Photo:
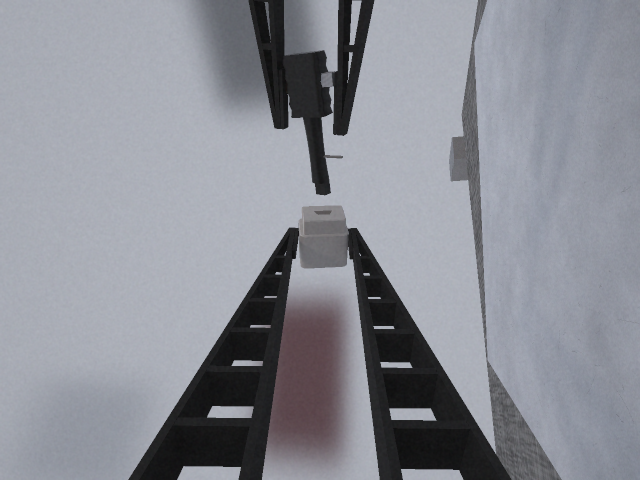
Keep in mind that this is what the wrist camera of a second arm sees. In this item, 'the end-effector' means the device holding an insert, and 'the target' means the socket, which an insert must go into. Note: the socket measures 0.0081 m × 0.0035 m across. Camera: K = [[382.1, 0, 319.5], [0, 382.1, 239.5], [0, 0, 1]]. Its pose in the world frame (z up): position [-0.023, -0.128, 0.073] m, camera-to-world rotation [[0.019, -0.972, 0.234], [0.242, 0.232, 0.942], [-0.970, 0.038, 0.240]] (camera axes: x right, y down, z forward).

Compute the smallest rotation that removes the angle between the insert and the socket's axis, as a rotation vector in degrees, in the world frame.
[6, 6, -2]
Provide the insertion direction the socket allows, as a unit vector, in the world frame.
[-0.69, 0.70, 0.18]
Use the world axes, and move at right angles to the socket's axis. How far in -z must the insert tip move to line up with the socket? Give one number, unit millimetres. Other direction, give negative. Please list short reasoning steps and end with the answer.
Move right ≈ 0.6 mm, along [0.00, 0.24, -0.97]
Move away from the camera ≈ -3.8 mm, along [0.72, 0.67, 0.17]
z: 0.6 × -0.97 + -3.8 × 0.17 = -1.2 mm
=> +1.2
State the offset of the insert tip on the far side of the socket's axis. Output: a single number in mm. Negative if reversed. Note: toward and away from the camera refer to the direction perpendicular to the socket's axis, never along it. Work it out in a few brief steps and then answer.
Tip at [322, 193], socket at [323, 212]
Gap along the axis ≈ 7.2 mm
Pushed straight in, it lands at [322, 208]
Its miss has a component of 4.1 px away from the camera
Scale that way ≈ 1.07 px/mm
Offset = 4.1 / 1.07 = 3.8 mm
=> +3.8
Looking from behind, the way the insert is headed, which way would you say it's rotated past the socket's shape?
Clockwise.
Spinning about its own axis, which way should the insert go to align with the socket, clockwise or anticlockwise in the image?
It should go anticlockwise.
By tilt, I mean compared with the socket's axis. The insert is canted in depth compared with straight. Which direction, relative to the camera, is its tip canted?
Toward the camera
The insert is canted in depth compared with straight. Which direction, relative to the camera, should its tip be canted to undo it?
Away from the camera
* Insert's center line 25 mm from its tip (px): [314, 136]
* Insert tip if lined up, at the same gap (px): [323, 197]
